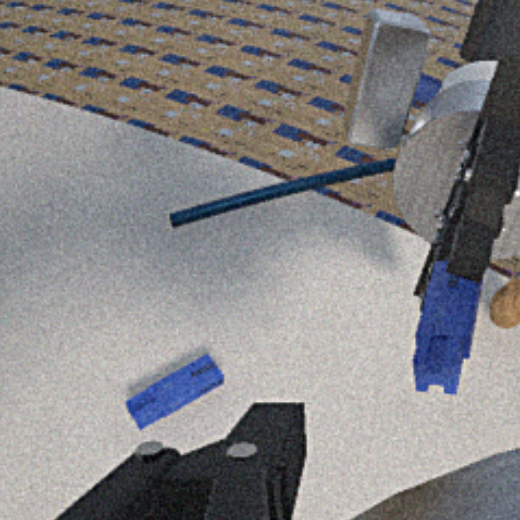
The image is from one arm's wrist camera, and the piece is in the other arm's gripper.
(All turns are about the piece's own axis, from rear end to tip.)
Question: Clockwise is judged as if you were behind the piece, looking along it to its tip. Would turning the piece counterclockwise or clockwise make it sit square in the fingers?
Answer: Counterclockwise
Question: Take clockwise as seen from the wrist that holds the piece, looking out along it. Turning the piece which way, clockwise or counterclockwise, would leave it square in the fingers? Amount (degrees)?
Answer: Counterclockwise, 21 degrees
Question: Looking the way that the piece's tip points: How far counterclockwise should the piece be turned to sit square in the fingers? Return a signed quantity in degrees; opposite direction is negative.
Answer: 21
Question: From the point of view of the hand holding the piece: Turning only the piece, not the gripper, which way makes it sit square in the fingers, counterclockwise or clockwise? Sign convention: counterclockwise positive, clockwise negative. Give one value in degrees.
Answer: 21
